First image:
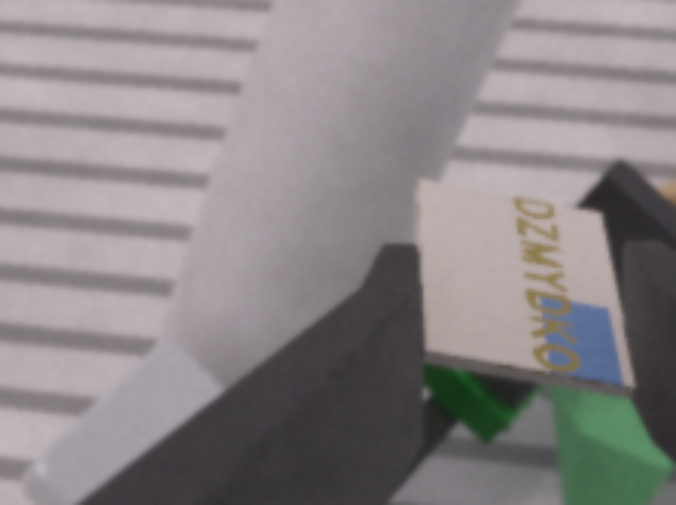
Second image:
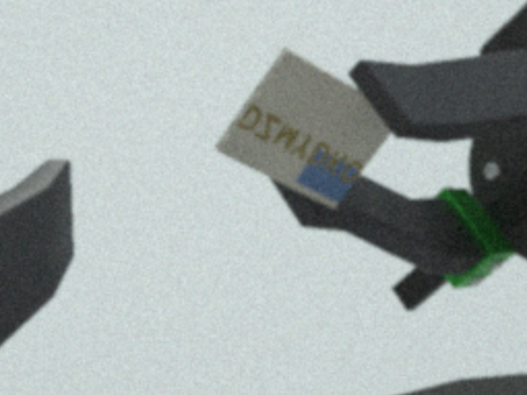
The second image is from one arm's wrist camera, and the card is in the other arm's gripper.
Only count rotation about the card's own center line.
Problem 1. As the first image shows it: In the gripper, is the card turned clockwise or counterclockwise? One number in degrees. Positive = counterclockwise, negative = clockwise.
-14
